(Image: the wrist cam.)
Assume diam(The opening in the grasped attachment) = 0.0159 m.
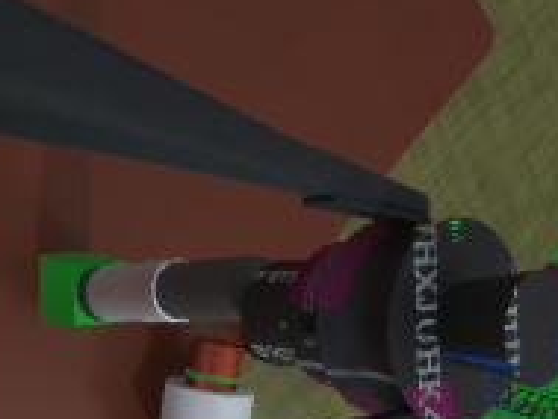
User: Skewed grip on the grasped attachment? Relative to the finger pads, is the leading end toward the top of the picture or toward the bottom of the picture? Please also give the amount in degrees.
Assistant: 4 degrees up
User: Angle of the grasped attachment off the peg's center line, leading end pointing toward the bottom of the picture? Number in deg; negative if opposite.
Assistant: -2
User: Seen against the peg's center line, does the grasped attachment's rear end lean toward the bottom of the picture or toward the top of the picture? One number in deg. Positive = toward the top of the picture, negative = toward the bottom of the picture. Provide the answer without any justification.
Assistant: -2
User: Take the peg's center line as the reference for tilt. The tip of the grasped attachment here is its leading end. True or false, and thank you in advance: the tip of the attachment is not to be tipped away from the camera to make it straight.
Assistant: False
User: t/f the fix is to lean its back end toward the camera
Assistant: true
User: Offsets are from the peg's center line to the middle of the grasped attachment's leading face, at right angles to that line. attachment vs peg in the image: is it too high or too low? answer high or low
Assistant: low
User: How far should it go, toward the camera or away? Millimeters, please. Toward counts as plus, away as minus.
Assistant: +1.6 mm
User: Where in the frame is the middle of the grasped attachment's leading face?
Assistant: [281, 310]
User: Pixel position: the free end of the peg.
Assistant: [255, 287]
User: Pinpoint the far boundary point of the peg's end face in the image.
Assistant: [281, 287]
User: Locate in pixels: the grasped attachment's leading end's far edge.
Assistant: [319, 309]
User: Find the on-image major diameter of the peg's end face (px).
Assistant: 66
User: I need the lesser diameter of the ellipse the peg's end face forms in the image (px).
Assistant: 54
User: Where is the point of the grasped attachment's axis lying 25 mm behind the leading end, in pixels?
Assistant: [354, 315]
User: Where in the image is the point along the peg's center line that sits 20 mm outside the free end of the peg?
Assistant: [307, 286]
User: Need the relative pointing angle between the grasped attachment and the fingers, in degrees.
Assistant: 72
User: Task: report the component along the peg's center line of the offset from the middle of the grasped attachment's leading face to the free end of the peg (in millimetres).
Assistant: 8.0
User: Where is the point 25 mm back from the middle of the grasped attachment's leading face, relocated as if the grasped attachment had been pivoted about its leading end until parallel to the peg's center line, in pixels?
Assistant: [352, 311]
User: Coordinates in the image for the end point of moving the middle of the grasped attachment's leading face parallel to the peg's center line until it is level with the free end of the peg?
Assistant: [261, 310]
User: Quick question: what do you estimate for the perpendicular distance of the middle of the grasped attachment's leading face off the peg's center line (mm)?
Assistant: 5.5
